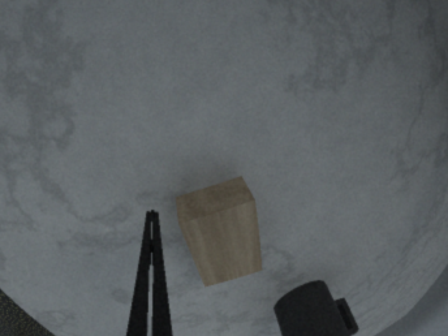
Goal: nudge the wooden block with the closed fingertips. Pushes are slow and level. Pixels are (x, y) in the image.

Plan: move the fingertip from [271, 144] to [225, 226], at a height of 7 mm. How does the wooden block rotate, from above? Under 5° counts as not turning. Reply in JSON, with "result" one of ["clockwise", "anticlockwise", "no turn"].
{"result": "anticlockwise"}
